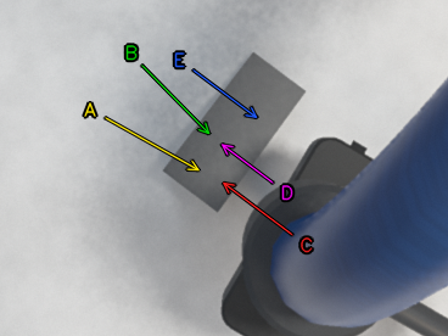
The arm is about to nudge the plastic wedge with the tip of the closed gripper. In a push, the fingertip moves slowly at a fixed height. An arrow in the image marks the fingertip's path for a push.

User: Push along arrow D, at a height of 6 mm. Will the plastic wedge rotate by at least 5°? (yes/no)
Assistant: no
